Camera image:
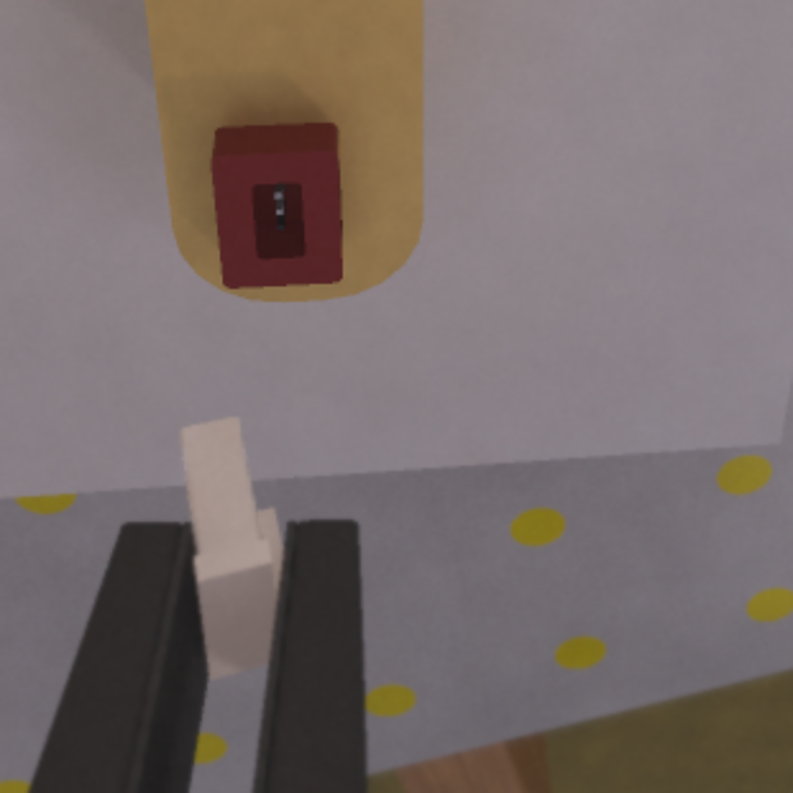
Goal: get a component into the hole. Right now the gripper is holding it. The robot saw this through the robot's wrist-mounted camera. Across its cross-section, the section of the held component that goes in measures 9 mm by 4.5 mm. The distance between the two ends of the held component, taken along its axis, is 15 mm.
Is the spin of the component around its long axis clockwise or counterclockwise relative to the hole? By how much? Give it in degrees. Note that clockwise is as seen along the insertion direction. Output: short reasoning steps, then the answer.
Across its tip, its midline runs from [184, 467] to [242, 453]
Matched to the hole, that would run from [184, 467] to [242, 453]
So it's rolled about 0°
Final answer: 0 degrees

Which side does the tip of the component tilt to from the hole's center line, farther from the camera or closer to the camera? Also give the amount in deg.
2 degrees farther

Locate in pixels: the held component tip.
[213, 460]

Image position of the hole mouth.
[278, 221]

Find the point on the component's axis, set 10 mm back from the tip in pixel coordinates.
[231, 566]

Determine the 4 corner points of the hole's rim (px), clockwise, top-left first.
[251, 184], [301, 182], [305, 257], [257, 259]

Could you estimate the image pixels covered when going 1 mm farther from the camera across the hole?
8.0

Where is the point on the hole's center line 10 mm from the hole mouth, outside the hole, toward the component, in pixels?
[274, 291]

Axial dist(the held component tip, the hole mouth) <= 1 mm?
No

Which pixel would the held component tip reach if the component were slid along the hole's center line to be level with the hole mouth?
[238, 221]

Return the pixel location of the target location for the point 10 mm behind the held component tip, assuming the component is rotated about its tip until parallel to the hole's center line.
[201, 571]
